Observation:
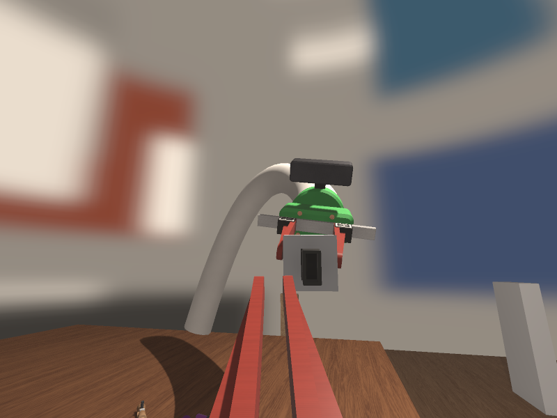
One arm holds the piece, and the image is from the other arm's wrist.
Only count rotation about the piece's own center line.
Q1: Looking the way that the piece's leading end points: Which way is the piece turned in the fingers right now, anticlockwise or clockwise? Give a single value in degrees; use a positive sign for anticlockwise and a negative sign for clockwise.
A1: -7

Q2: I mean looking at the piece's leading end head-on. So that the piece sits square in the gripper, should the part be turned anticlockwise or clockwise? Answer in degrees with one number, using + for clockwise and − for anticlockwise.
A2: +7

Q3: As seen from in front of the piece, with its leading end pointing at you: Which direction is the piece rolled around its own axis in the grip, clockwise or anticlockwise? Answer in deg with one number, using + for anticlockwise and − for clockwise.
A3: +7
